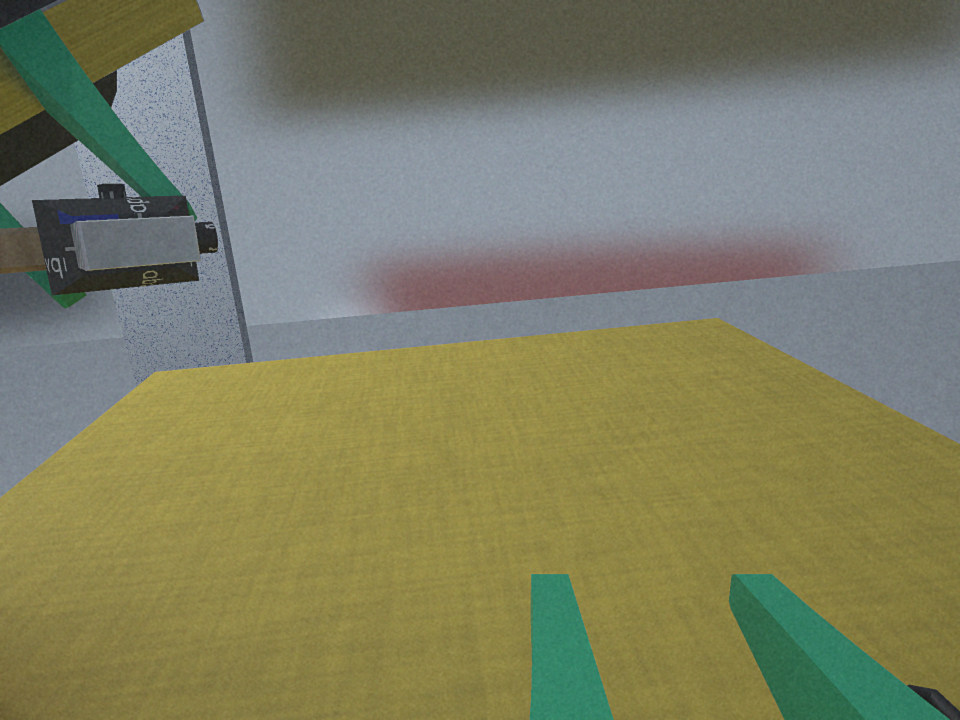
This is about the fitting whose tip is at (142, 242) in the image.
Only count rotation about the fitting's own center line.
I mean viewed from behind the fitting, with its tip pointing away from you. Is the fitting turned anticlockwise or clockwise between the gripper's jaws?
Anticlockwise
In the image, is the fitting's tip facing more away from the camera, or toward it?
Toward
